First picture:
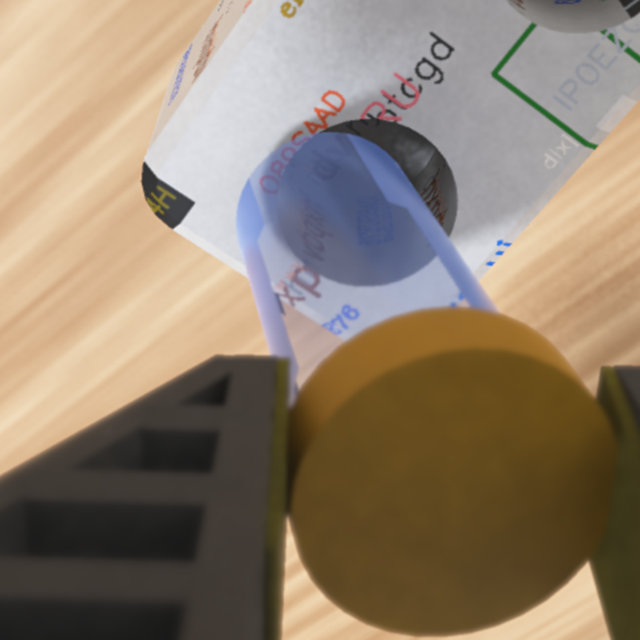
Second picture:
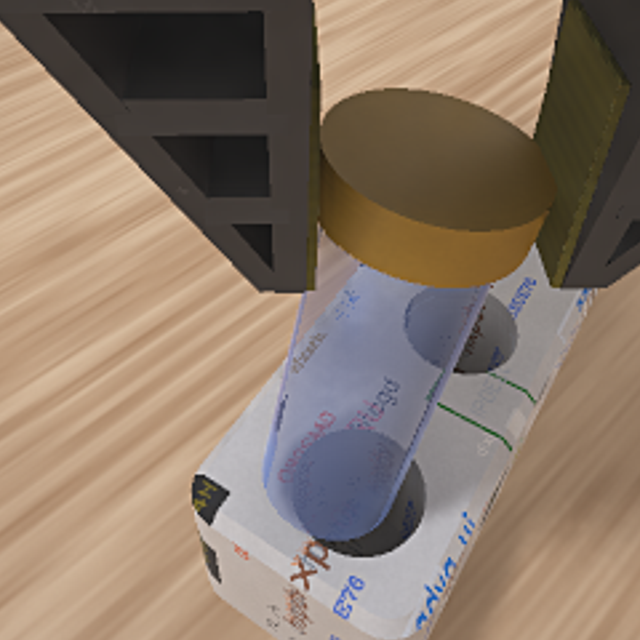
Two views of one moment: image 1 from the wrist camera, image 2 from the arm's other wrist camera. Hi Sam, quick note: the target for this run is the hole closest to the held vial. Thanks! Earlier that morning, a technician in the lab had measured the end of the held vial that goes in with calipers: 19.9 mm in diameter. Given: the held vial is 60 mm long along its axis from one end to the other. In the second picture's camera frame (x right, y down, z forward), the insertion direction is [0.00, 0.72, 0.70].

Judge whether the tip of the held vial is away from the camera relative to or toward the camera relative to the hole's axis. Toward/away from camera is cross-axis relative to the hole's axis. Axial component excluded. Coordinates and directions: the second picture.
toward
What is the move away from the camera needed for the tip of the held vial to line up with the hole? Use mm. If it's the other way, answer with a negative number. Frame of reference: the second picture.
1
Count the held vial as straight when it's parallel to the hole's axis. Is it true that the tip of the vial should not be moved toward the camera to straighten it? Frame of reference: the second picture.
Yes
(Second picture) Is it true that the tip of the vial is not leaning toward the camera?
No
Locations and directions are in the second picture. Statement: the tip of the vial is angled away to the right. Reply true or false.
false
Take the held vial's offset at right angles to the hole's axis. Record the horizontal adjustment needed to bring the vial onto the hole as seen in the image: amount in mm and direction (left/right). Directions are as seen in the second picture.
5 mm right
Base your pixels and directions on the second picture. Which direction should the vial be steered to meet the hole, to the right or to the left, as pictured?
It should be steered to the right.
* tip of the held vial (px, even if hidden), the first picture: x=324, y=217
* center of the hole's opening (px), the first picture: x=367, y=205
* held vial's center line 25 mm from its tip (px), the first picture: x=366, y=306
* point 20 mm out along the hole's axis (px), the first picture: x=371, y=286
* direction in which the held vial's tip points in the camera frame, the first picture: [-0.15, -0.46, 0.87]
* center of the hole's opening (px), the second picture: x=358, y=489
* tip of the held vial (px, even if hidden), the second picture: x=327, y=478
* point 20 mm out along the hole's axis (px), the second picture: x=366, y=420
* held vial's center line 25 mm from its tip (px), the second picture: x=363, y=373
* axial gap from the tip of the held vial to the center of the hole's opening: 4 mm
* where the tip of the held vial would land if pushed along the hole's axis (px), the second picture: x=326, y=489
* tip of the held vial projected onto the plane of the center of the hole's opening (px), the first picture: x=324, y=204
